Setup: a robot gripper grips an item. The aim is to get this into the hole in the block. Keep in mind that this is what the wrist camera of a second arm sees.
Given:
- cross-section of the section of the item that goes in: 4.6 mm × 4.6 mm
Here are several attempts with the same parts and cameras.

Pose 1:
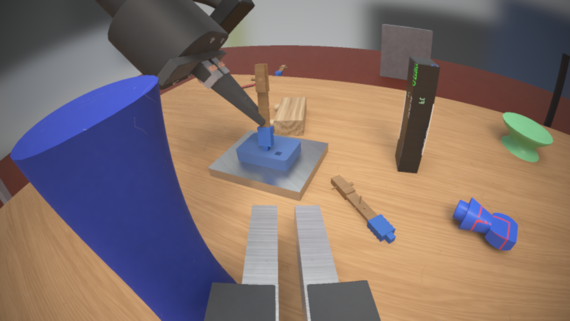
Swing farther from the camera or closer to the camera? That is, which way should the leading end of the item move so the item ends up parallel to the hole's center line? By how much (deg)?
10 degrees farther
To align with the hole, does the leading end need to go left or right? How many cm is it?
0.9 cm right
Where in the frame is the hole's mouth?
(278, 153)
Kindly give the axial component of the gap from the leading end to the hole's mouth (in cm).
0.1

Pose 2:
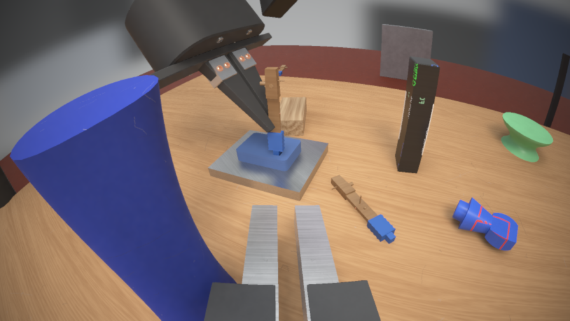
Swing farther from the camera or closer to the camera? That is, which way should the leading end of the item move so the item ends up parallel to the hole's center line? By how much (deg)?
1 degree closer
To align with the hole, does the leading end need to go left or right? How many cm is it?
0.1 cm right
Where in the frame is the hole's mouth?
(278, 153)
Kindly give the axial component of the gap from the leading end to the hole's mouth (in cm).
0.0
